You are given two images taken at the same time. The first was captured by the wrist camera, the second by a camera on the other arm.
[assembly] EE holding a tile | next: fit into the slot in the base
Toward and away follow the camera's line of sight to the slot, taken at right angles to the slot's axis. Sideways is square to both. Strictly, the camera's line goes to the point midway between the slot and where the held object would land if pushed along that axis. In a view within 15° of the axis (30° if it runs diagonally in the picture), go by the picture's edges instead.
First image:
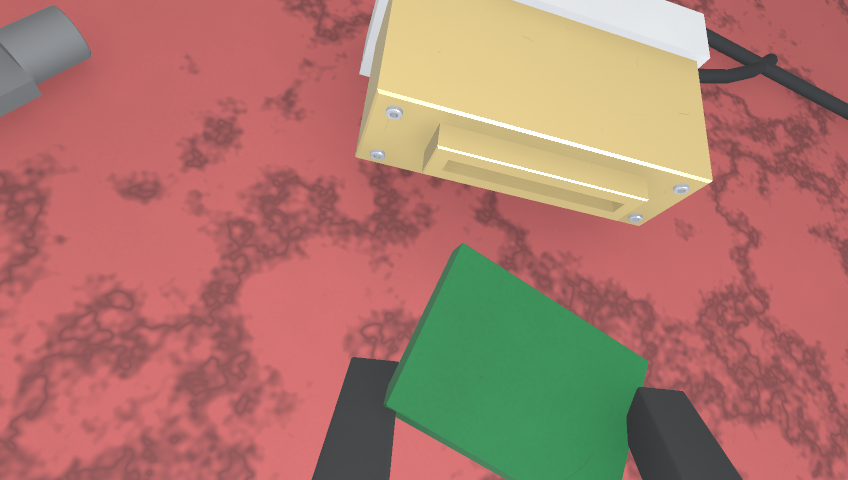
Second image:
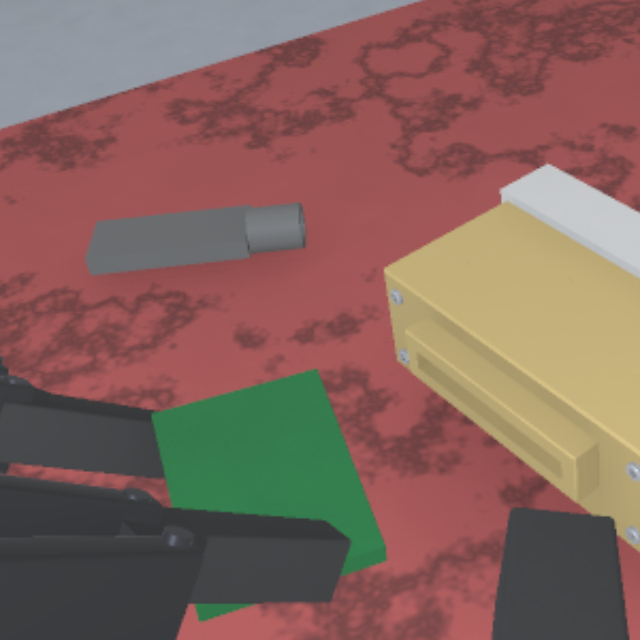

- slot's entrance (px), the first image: (535, 187)
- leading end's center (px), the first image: (552, 306)
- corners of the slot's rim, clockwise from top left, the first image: (448, 159), (624, 204), (613, 212), (441, 170)
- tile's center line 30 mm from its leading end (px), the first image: (507, 438)
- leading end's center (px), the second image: (349, 458)
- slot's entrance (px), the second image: (485, 412)
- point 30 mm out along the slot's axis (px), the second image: (379, 482)
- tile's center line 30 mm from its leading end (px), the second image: (204, 501)
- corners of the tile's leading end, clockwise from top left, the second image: (317, 368), (386, 545), (387, 560), (319, 383)
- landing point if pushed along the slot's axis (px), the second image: (479, 375)
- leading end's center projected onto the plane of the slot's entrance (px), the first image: (553, 166)
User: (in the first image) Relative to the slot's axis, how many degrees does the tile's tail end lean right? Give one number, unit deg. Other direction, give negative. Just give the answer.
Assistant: -16
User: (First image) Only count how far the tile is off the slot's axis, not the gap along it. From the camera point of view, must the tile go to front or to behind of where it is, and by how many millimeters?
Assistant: To behind, 10.1 mm
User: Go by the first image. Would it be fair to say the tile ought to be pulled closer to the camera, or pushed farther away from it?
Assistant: pushed
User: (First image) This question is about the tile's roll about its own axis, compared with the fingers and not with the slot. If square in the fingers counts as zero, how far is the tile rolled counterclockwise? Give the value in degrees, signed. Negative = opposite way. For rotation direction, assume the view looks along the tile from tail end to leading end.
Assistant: -19
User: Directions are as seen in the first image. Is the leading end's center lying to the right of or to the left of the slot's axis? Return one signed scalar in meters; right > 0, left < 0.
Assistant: 0.0043
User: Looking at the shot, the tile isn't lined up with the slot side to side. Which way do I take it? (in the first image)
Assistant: Left
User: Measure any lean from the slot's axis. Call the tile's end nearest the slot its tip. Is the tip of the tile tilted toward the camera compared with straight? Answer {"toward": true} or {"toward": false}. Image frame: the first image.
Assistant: {"toward": false}
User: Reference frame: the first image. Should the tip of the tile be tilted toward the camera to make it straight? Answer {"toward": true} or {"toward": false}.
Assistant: {"toward": true}
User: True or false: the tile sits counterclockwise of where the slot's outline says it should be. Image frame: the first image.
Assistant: False.
